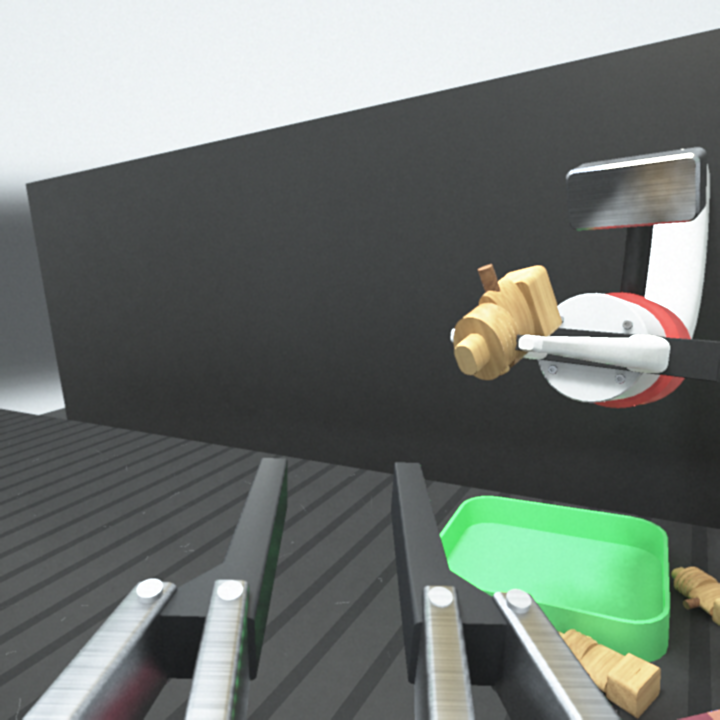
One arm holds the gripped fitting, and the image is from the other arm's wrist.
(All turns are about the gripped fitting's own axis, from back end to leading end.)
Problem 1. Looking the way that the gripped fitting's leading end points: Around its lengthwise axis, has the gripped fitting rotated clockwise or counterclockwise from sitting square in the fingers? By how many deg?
clockwise, 15°
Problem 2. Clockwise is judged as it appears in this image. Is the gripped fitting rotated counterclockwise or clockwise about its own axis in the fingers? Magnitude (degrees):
counterclockwise, 15°
